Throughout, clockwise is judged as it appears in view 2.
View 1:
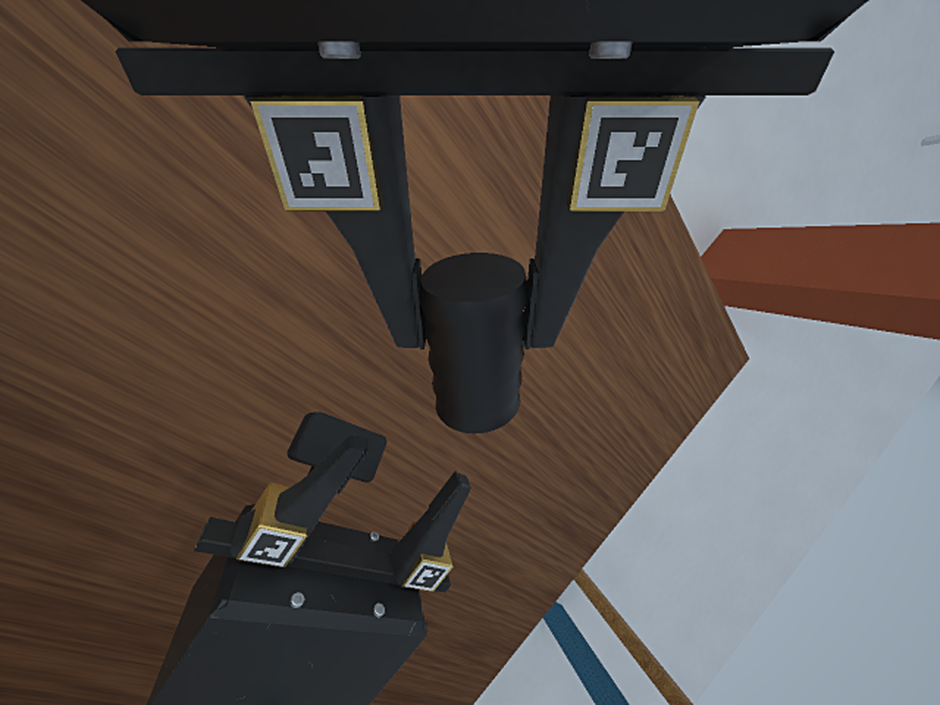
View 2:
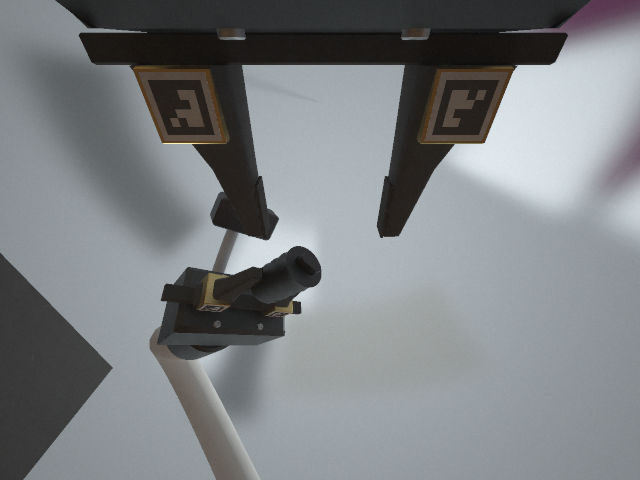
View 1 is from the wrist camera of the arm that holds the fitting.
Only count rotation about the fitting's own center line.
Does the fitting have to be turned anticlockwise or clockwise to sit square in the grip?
anticlockwise
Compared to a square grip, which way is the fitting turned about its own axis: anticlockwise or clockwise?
clockwise
